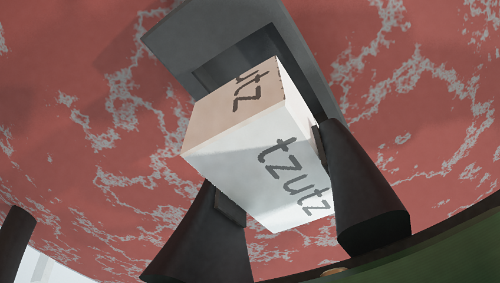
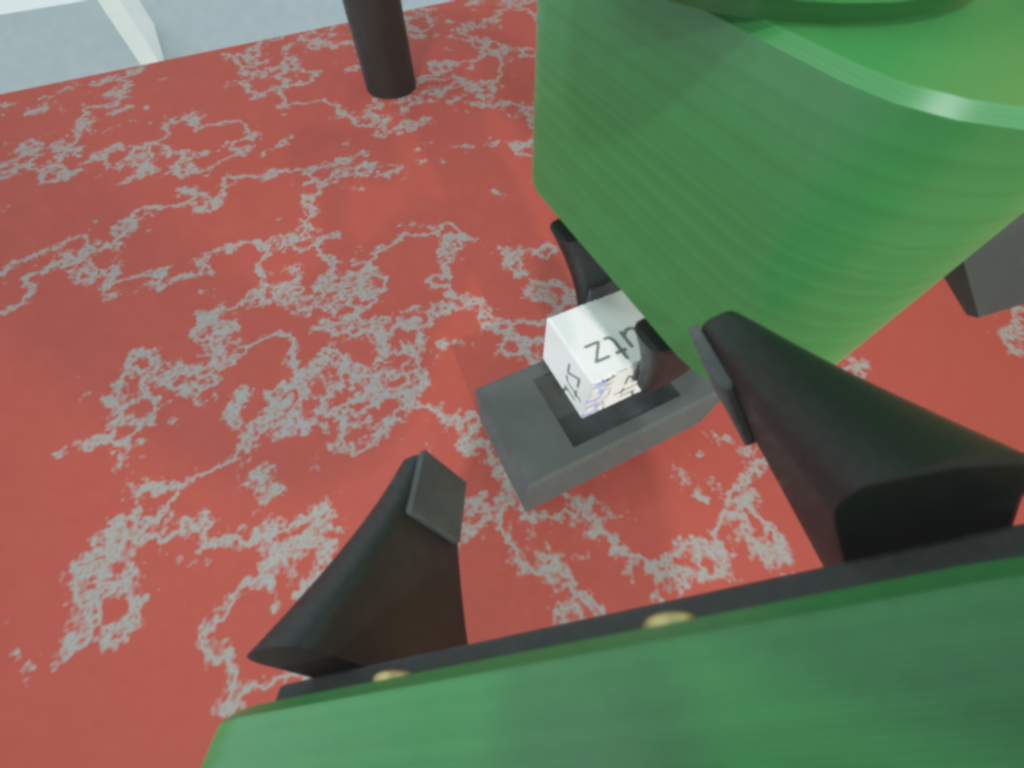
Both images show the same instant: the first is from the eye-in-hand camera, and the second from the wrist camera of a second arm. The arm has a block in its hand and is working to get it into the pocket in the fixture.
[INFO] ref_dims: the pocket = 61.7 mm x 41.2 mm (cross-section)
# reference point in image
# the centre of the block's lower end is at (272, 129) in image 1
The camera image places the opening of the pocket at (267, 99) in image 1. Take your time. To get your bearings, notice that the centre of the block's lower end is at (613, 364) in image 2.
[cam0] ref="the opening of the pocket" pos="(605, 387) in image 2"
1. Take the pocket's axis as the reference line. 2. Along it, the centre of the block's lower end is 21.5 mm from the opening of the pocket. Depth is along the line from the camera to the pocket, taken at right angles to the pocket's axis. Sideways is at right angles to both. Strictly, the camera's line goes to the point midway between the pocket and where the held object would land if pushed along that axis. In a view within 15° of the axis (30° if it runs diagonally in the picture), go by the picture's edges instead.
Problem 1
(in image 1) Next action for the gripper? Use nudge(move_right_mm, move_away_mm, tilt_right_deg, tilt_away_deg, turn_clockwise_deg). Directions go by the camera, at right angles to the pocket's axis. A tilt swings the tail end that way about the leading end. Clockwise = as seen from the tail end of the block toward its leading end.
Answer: nudge(-0.7, -0.6, 0, 0, 0)
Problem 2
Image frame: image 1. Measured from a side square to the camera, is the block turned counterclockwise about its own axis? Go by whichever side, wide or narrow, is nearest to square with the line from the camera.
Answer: yes
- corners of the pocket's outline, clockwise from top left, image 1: (191, 72), (272, 21), (331, 125), (263, 156)
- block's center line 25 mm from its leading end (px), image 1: (277, 177)
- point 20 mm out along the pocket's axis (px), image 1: (270, 126)
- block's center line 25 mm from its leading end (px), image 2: (626, 330)
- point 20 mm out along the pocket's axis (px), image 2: (613, 365)
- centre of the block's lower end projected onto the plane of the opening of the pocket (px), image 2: (604, 388)
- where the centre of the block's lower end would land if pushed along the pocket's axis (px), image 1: (269, 100)
